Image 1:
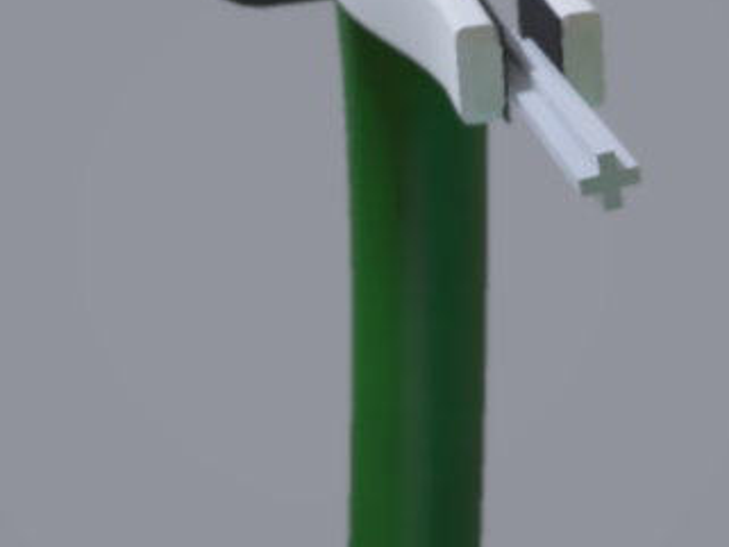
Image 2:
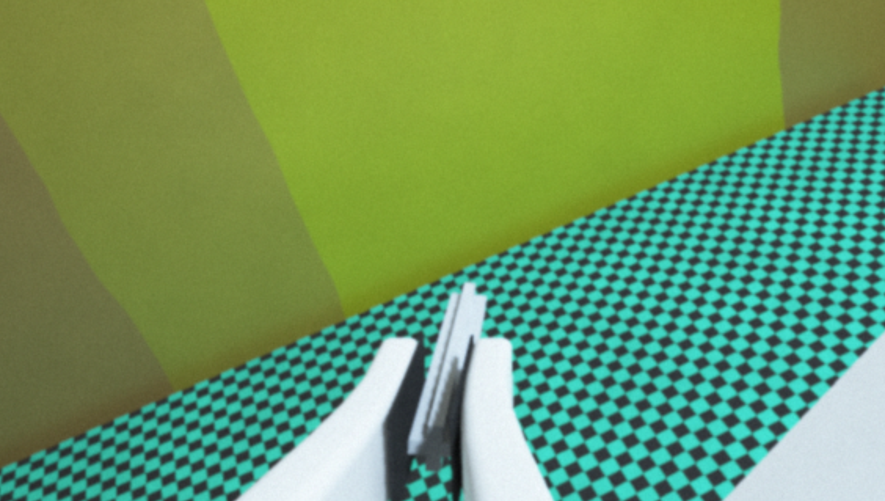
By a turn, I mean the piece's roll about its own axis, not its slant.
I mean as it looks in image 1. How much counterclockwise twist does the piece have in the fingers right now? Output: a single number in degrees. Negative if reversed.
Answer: 6
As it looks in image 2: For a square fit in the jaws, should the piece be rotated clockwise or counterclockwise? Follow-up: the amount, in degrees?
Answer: counterclockwise, 6 deg
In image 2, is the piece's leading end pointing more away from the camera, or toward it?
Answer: away
